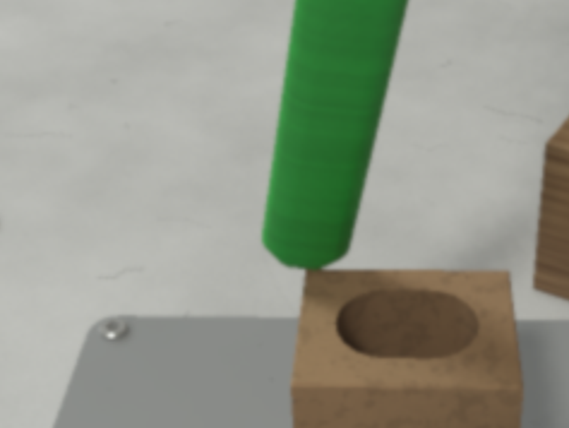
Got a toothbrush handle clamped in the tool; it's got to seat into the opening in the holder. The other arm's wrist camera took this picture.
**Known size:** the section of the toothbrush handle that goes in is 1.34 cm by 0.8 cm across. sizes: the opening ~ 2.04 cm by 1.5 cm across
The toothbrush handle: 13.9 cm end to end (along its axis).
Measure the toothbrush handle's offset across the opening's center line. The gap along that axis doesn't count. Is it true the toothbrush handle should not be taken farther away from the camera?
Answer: Yes
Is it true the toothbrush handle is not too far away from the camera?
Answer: No
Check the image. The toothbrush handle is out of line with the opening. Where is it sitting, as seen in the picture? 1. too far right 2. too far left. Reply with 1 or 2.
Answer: 2
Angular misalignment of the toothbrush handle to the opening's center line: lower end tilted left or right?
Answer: left
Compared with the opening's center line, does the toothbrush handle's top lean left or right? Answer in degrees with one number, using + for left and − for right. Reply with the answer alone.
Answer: -9
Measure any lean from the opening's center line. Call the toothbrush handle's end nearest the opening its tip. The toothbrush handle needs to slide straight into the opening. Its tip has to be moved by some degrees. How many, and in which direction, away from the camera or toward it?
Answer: 15 degrees, toward the camera.
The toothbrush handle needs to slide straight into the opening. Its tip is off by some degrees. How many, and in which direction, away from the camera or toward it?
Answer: 15 degrees, away from the camera.
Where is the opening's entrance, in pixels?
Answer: (407, 323)
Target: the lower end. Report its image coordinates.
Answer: (303, 256)
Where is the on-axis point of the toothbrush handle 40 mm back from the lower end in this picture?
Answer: (340, 58)
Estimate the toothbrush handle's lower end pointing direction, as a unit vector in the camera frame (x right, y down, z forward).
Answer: [-0.17, 0.66, 0.73]
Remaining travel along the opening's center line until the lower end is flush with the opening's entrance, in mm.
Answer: 2 mm
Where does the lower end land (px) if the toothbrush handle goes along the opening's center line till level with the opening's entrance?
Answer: (303, 267)
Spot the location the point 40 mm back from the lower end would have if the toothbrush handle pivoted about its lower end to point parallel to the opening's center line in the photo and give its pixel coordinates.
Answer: (290, 11)
